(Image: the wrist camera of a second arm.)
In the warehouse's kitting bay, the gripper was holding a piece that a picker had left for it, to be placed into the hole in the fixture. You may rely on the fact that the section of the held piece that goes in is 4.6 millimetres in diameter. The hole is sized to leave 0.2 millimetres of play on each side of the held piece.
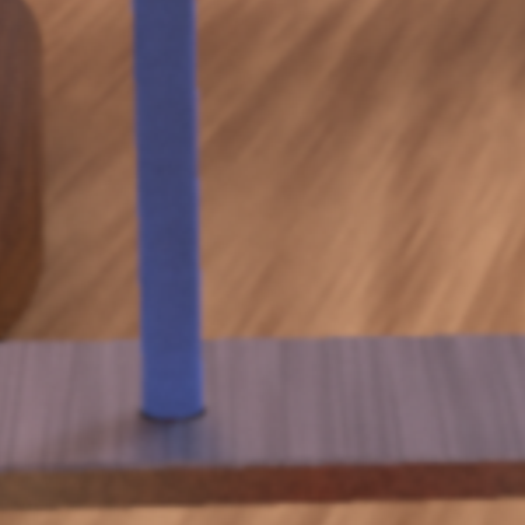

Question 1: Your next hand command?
It's lined up and straight, so guide it straight in.
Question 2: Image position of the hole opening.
[172, 410]
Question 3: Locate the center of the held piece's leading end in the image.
[172, 408]
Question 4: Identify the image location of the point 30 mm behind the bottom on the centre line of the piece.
[164, 30]
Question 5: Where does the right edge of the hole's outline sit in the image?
[204, 409]
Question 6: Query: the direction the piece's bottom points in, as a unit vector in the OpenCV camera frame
[-0.04, 0.94, 0.35]
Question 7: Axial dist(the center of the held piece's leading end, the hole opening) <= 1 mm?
Yes
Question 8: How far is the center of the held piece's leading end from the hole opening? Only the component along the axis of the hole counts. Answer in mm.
0 mm
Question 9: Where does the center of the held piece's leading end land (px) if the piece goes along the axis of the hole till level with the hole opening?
[172, 410]
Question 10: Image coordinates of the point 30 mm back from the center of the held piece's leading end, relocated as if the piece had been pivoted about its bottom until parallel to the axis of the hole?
[162, 30]
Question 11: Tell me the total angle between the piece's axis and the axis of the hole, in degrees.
0.3°
